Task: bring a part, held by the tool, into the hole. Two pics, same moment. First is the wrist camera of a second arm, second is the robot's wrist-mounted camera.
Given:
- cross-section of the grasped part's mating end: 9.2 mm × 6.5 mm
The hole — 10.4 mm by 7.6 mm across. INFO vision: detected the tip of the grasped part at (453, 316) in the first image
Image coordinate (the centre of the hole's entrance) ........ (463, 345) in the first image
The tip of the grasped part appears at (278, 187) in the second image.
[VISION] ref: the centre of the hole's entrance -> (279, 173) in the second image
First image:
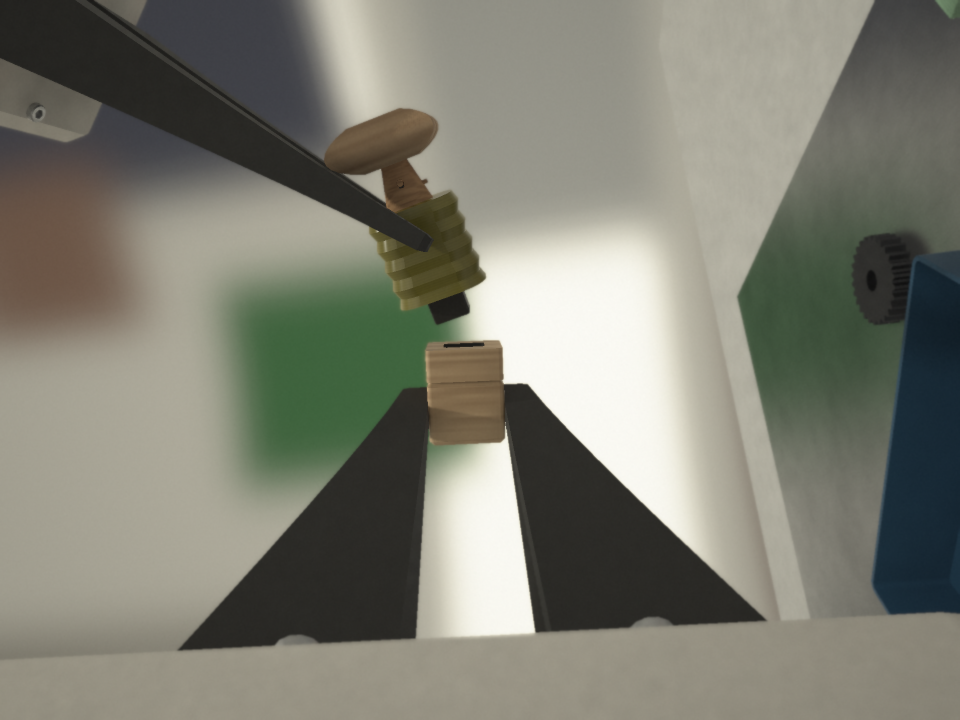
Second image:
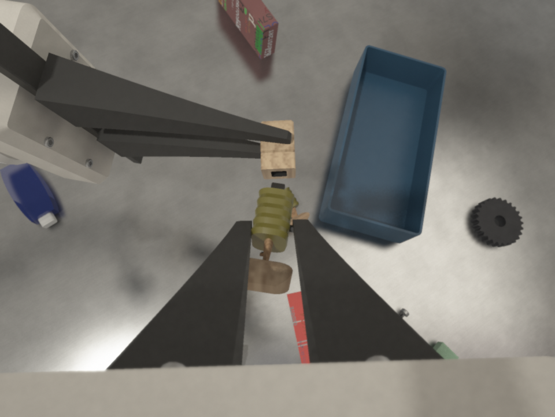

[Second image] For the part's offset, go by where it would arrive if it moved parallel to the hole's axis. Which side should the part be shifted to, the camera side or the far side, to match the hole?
The far side, 2.3 mm.

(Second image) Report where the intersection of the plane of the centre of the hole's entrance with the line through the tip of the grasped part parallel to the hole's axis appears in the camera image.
(277, 172)

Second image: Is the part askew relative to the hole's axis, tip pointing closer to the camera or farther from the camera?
farther

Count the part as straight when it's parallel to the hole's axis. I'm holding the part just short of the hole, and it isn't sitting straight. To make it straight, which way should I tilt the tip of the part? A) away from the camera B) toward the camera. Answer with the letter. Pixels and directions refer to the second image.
B

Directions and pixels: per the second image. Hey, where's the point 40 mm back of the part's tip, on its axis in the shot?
(264, 267)

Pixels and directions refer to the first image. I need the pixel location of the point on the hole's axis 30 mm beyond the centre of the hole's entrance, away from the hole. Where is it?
(459, 224)

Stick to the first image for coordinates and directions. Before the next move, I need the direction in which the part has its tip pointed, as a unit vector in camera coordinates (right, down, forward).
[0.34, 0.88, 0.32]

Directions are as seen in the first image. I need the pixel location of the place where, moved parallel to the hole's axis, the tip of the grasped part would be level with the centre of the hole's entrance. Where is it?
(454, 345)

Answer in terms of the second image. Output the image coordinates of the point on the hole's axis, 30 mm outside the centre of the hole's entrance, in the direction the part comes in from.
(281, 235)

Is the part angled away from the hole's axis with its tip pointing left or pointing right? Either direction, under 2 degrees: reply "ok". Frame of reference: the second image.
right

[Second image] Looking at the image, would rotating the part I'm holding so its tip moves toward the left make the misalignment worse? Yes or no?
No
